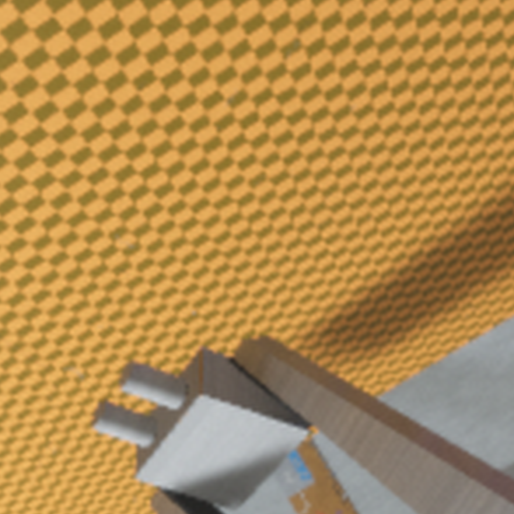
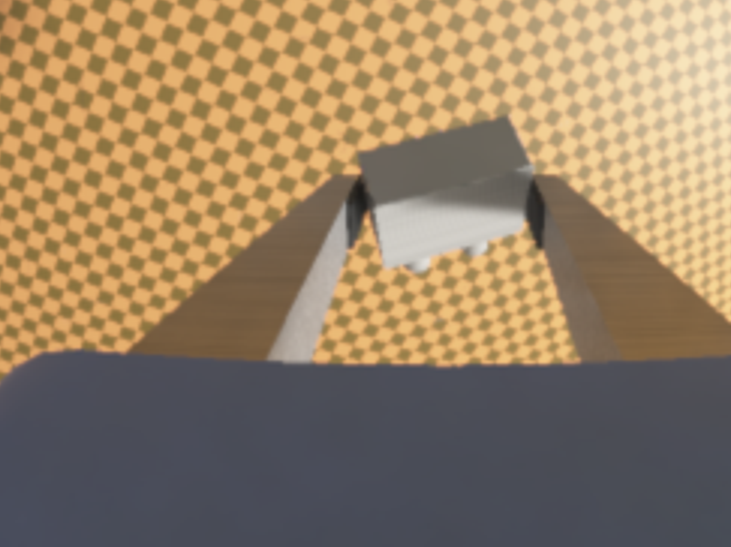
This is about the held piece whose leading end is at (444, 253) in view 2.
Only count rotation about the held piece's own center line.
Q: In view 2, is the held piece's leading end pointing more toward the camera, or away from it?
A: away
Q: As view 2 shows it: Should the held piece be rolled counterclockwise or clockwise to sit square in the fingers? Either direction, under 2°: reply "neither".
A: clockwise
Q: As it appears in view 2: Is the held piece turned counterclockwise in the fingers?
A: yes
